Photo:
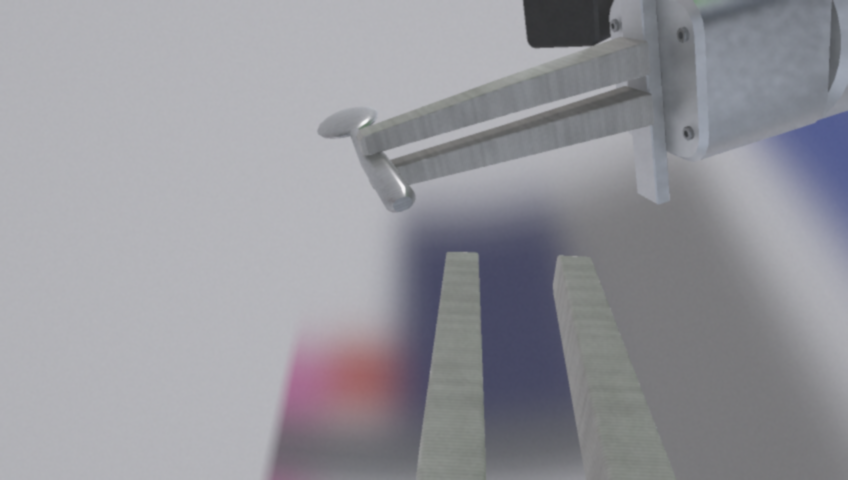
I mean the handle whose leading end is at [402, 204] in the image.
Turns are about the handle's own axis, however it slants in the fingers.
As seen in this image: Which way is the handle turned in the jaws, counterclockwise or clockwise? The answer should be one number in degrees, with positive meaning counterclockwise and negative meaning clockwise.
4
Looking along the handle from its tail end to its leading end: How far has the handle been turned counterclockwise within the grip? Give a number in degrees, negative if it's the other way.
-4
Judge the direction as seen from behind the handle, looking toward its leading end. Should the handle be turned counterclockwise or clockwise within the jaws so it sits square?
counterclockwise
